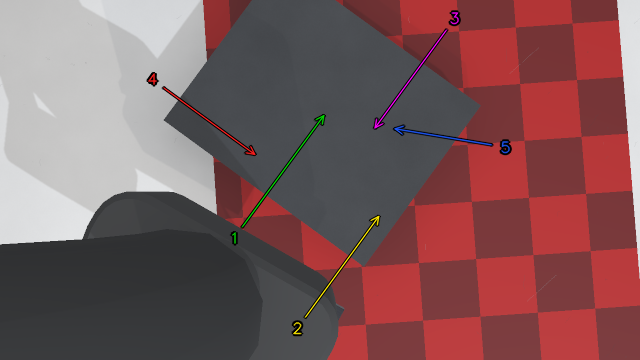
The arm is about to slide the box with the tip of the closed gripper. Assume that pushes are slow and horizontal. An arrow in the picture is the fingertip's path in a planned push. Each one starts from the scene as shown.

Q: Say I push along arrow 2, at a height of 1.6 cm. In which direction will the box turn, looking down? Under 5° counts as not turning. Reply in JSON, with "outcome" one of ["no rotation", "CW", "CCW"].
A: {"outcome": "CCW"}

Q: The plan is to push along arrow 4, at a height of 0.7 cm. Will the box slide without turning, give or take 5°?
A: No
